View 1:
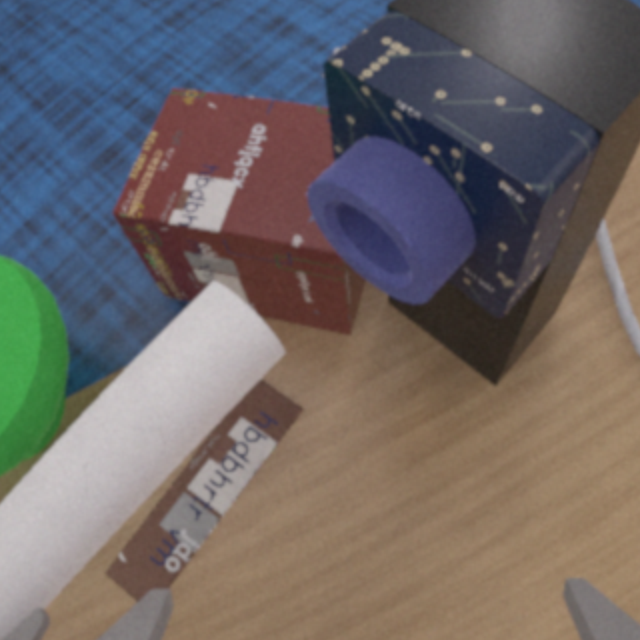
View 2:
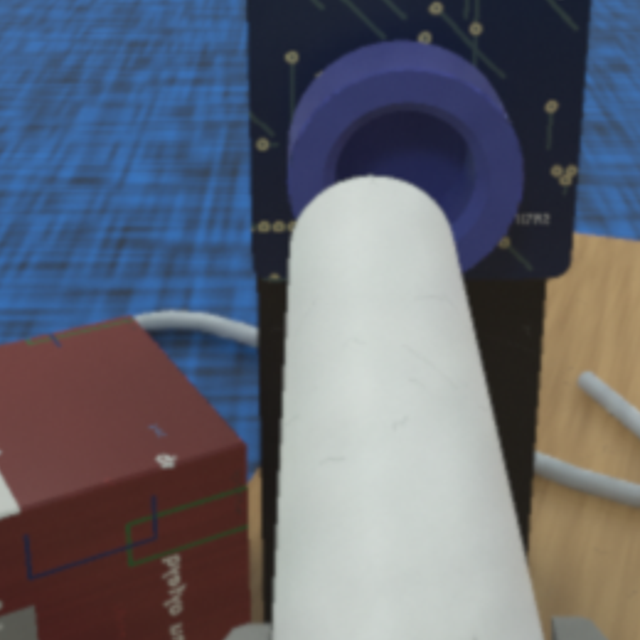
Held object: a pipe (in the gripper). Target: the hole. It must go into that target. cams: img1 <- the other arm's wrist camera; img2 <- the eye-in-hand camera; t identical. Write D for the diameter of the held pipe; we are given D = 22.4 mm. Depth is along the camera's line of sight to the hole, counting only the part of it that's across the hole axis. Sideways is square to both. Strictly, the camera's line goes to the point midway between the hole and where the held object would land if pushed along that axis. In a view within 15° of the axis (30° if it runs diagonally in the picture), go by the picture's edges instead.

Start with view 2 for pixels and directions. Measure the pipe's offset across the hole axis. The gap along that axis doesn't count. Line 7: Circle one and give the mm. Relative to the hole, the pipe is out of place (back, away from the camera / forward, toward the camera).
Forward, toward the camera, 3.1 mm
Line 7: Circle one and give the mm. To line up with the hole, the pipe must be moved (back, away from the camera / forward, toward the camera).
Back, away from the camera, 3.1 mm
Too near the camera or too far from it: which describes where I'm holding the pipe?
Too near the camera.
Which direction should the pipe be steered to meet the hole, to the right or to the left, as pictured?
It should be steered to the right.
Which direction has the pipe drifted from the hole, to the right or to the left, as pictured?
It has drifted to the left.
